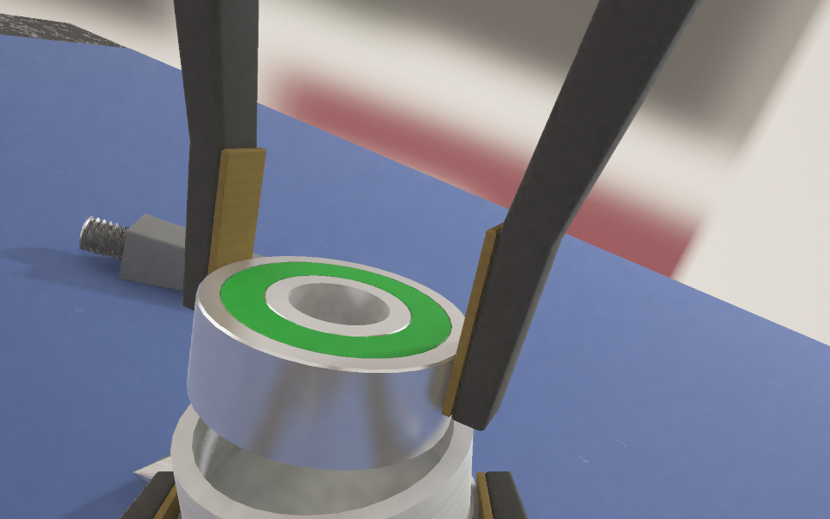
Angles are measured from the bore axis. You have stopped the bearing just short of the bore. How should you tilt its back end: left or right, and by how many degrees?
Left, 12.3°

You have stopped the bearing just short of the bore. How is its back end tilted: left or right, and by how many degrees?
Right, 12.3°

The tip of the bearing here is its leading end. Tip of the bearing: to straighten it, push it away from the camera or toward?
Away

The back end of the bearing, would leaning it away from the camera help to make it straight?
No
